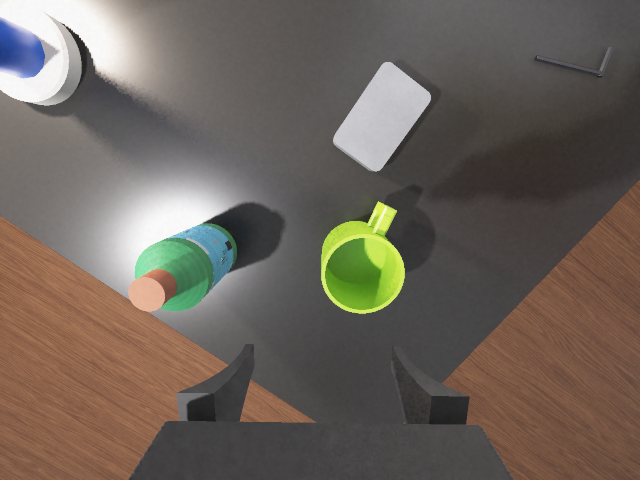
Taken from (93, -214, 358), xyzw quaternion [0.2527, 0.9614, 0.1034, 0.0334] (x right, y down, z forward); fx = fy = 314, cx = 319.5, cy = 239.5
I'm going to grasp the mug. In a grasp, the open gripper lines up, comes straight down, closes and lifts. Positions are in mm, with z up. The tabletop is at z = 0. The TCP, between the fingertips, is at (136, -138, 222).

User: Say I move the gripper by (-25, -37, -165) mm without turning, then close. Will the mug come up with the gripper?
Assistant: No
